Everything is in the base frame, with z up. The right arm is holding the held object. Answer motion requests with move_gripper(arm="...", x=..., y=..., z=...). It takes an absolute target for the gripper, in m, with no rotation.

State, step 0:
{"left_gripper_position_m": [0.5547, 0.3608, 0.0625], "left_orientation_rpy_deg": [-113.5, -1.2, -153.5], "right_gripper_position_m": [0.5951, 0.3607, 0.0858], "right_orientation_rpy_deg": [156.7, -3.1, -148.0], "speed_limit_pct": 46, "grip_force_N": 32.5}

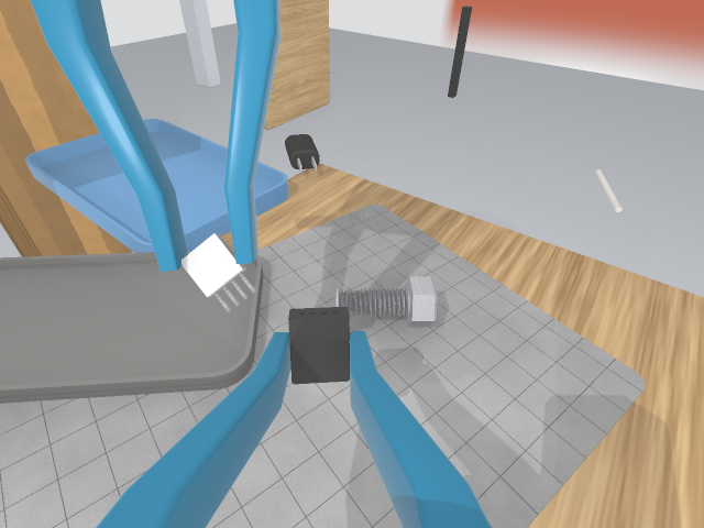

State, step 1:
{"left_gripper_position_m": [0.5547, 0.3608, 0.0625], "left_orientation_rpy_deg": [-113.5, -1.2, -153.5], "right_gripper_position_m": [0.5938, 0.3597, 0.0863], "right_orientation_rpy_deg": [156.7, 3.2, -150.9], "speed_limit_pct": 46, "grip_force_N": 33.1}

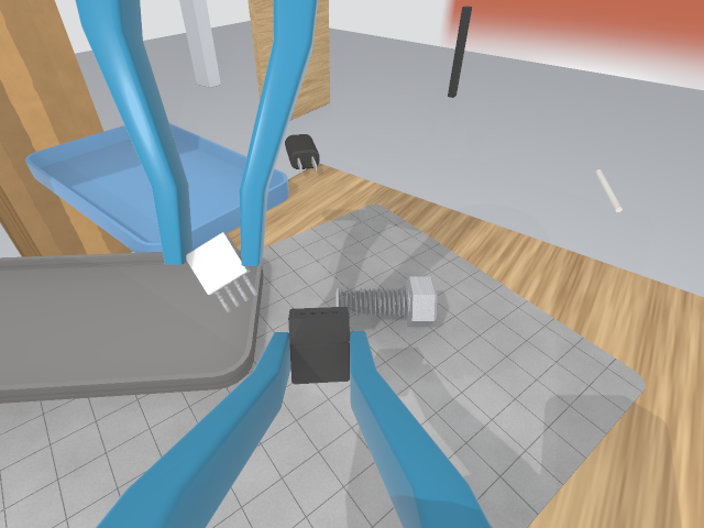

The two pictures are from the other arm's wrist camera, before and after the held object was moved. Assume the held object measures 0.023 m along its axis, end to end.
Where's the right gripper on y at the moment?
0.3597 m

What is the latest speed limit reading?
46%
